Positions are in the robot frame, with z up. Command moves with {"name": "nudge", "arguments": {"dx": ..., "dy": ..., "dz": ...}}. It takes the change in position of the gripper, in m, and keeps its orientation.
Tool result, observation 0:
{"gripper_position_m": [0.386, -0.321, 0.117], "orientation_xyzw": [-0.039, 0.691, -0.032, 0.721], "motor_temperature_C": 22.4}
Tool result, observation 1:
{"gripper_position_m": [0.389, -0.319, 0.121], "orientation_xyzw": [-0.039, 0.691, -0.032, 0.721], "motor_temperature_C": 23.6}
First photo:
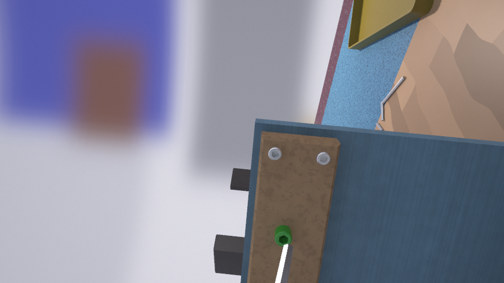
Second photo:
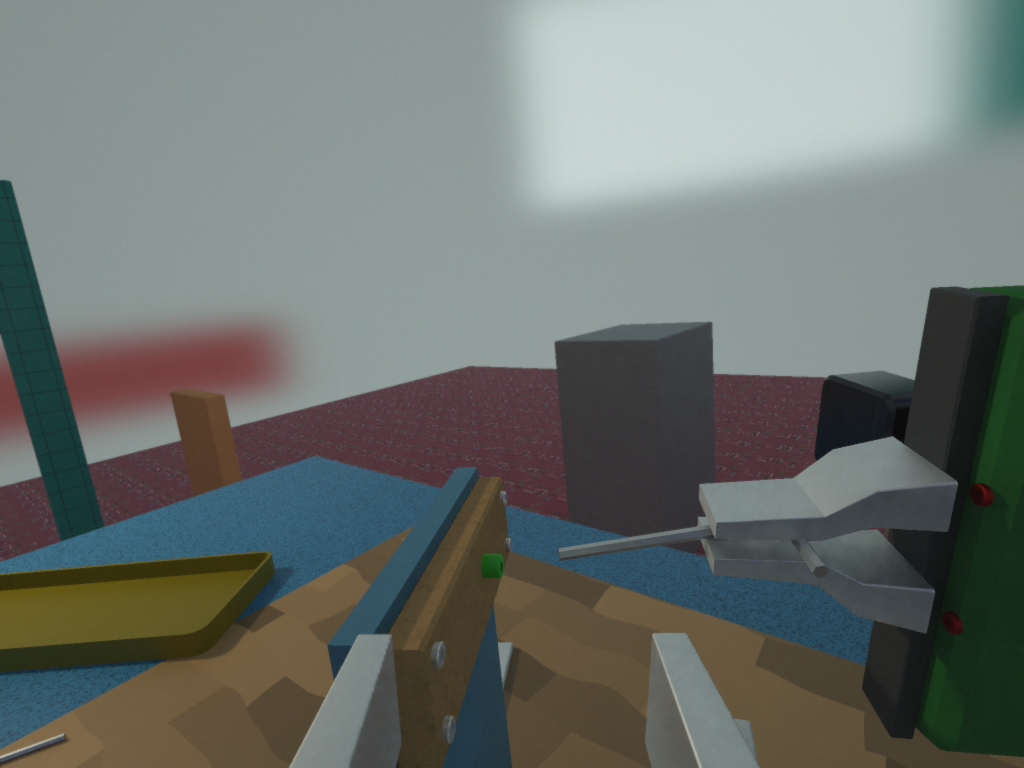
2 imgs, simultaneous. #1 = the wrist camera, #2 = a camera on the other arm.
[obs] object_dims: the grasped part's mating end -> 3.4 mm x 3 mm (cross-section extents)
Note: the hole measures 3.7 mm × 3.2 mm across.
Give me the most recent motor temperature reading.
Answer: 23.6 C
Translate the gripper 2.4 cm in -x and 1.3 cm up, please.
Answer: {"name": "nudge", "arguments": {"dx": -0.024, "dy": 0.000, "dz": 0.013}}
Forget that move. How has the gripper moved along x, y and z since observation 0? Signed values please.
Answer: [0.003, 0.002, 0.004]
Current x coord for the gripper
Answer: 0.389 m
